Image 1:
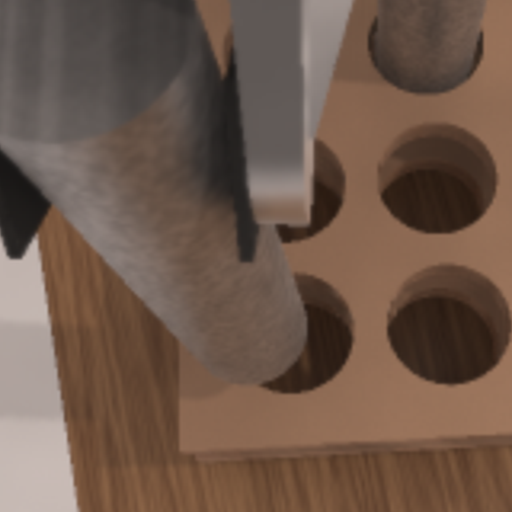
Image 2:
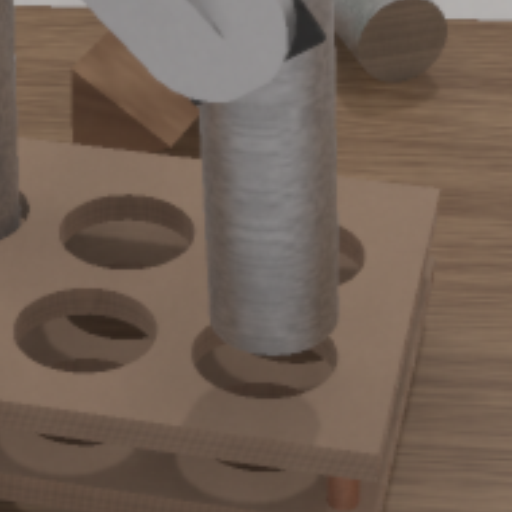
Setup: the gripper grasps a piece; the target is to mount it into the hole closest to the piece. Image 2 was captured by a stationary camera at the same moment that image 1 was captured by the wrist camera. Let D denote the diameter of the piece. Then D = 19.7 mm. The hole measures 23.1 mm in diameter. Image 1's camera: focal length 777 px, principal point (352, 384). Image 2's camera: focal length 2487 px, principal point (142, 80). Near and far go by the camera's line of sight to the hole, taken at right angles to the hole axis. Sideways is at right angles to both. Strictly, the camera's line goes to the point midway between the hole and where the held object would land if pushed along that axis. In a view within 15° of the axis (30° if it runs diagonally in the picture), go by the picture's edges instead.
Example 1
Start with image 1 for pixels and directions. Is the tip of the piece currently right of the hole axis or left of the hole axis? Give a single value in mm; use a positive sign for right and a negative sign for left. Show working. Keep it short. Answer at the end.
Tip at (249, 328), hole at (291, 332)
Gap along the axis ≈ 12.2 mm
Pushed straight in, it lands at (258, 346)
Its miss has a component of 36.2 px left
Scale that way ≈ 5.46 px/mm
Offset = 36.2 / 5.46 = 6.6 mm
So: -6.6
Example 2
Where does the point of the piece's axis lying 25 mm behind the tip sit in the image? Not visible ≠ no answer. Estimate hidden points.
(215, 272)
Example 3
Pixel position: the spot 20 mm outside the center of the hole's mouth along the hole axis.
(281, 299)
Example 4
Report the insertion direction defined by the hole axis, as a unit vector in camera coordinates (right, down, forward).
[0.01, 0.20, 0.98]
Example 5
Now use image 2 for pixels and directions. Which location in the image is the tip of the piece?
(274, 314)
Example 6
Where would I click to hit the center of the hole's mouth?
(264, 354)
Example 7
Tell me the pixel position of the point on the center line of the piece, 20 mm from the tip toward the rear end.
(270, 207)
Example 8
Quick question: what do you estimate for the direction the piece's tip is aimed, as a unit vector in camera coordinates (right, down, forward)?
[0.05, 0.85, 0.53]
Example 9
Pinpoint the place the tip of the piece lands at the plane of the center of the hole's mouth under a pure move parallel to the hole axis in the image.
(271, 379)
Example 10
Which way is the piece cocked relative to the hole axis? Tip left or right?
right
